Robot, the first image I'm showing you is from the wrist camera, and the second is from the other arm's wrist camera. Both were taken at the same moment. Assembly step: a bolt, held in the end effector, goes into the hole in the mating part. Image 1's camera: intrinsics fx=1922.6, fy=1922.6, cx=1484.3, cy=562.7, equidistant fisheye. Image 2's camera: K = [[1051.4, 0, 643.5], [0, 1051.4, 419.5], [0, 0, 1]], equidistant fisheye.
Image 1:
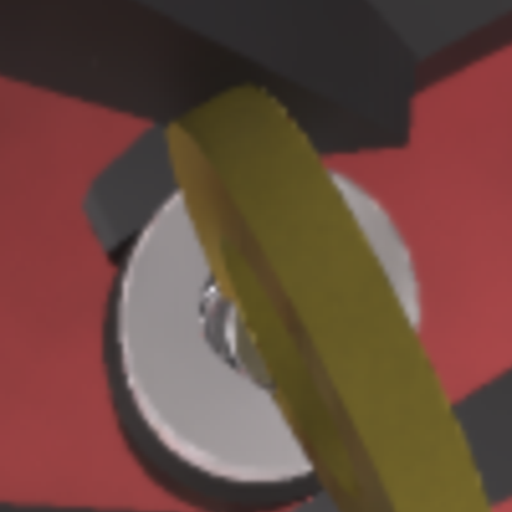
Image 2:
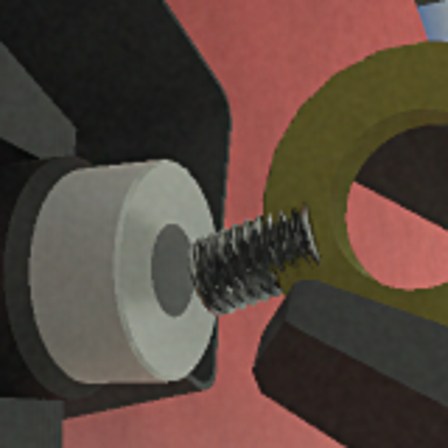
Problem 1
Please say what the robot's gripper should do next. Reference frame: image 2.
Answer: Tilt the bolt's back end 15 degrees down in the image and 3 degrees toward the camera, pivoting on its tip. Move the bolt 1.0 mm up in the image and 1.0 mm toward the camera. Then slide it straight in.
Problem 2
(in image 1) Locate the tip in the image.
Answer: (253,305)
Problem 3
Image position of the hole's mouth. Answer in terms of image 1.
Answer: (270,313)
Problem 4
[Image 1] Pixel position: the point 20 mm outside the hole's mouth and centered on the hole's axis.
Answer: (292,267)
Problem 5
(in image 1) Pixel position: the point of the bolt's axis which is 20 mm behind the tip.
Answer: (315,342)
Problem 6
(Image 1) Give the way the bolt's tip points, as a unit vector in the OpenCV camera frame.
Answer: [-0.73, -0.22, 0.65]
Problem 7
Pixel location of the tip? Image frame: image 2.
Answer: (206,278)
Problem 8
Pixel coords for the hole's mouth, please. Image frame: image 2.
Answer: (173,270)
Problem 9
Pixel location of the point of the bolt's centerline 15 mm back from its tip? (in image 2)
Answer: (348,228)
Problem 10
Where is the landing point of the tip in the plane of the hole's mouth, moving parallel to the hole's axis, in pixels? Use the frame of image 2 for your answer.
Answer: (179,280)
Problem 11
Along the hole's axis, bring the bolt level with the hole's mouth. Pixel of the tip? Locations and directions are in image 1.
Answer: (250,311)
